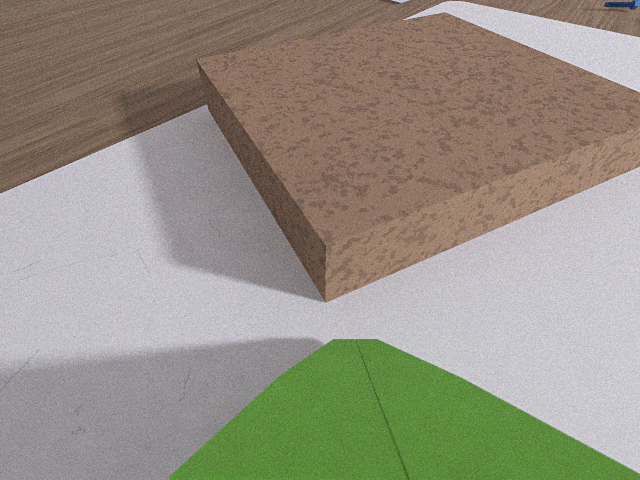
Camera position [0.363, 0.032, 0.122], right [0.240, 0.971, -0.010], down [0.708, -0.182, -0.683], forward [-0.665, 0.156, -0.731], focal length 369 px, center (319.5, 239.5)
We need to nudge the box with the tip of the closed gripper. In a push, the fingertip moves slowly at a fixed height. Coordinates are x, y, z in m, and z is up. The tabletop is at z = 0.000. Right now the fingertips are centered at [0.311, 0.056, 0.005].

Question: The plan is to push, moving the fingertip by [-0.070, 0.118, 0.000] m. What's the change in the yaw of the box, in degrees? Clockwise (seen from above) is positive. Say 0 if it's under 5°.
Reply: -10

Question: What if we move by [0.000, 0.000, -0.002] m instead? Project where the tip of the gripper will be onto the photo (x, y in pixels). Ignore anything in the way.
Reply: [354, 357]

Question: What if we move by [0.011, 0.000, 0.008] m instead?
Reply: [367, 376]

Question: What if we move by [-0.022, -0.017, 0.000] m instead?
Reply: [292, 309]
